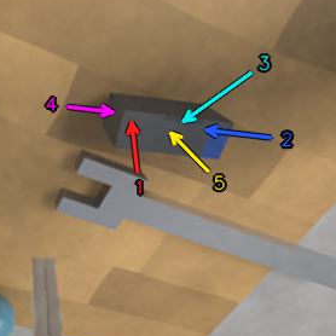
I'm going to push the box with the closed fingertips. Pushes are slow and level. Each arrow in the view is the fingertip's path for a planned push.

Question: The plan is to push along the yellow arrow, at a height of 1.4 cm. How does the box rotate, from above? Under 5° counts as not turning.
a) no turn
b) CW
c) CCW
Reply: c
